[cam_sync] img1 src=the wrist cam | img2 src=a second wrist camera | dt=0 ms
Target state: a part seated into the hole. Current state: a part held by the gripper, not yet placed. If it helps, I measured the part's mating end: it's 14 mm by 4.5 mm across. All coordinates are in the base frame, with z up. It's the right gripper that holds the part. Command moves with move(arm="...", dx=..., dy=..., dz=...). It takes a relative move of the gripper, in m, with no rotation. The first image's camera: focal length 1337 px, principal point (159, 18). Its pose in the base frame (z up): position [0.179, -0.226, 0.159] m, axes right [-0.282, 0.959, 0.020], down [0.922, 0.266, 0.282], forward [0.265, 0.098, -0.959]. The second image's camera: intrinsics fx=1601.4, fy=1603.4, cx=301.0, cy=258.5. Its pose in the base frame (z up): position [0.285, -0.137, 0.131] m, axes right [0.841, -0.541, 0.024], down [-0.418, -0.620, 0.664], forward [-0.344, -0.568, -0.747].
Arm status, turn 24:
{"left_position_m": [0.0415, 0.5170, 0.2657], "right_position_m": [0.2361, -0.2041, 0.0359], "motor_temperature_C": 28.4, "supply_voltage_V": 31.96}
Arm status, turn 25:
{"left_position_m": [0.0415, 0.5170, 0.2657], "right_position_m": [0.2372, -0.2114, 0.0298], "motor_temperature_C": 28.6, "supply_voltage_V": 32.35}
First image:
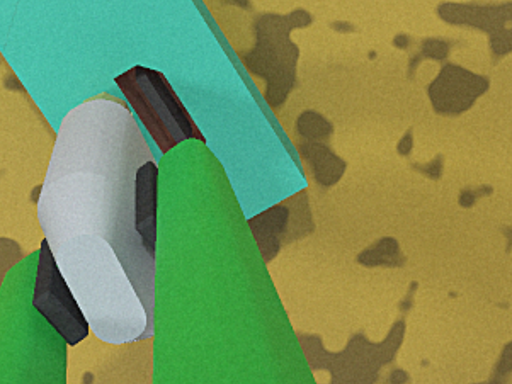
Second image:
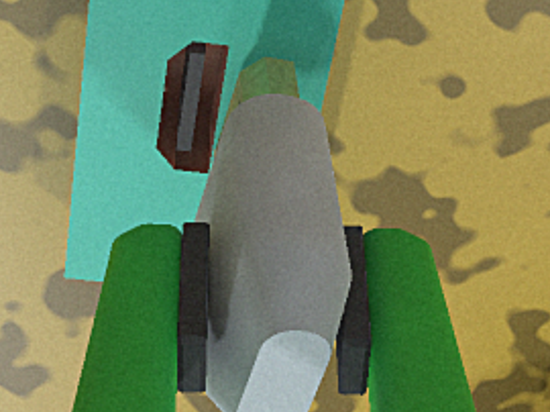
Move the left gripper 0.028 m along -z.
move(arm="left", dx=0.0000, dy=0.0000, dz=-0.0280)
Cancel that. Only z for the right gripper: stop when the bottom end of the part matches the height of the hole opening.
move(arm="right", dx=0.0000, dy=0.0000, dz=-0.0004)
